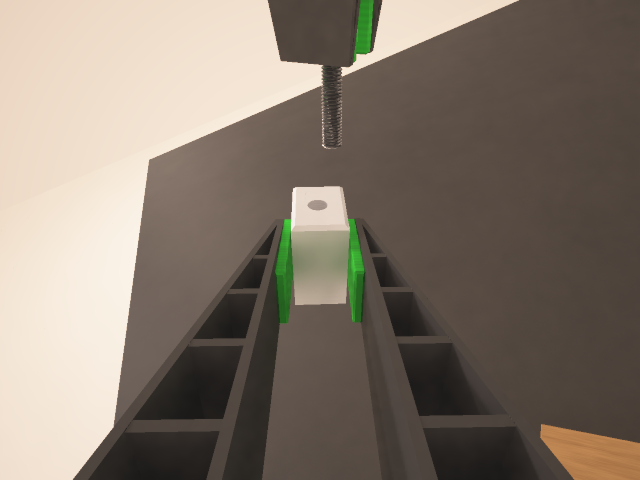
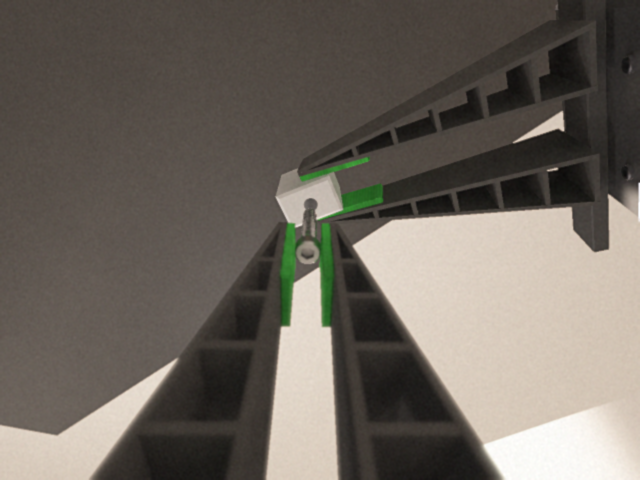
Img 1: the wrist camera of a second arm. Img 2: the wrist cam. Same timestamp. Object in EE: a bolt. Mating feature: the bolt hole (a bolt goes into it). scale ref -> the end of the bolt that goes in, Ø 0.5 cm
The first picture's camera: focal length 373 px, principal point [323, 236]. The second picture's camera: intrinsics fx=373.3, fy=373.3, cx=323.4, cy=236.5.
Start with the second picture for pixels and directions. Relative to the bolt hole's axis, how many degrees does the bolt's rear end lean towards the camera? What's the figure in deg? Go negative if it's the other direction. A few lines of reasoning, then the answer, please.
If it were straight, the bolt would be seen about 24° from end-on
It's seen about 25° from end-on
Its rear end leans 25 - 24 = 1° away from the camera, so its tip points towards the camera
Answer: -1

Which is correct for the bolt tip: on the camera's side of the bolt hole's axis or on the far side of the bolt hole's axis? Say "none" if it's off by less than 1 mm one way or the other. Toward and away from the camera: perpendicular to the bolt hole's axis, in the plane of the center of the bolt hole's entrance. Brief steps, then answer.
The second picture: tip at [310, 214], bolt hole at [310, 204]
The first picture: tip at [331, 145], bolt hole at [317, 205]
Let g be the gap along the axis, d the offset away from the second picture's camera, and s the offset to the right in the second picture
s ≈ -0.1 mm
In the second picture it looks 3.4 mm out along the axis: 0.38 g + 0.92 d = 3.4
In the first picture it looks 15.1 mm out along the axis: 0.85 g + 0.21 d - 0.48 s = 15.1
Solving: g = 18.7 mm, d = -4.0 mm
Answer: camera's side
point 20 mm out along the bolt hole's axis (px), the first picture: [317, 138]
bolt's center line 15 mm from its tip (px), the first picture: [331, 84]
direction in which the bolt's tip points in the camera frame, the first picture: [0.02, 0.81, 0.58]
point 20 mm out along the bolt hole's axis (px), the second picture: [309, 226]
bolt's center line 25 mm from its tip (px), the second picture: [307, 250]
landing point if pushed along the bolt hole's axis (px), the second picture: [310, 195]
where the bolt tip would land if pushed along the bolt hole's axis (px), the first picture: [330, 207]
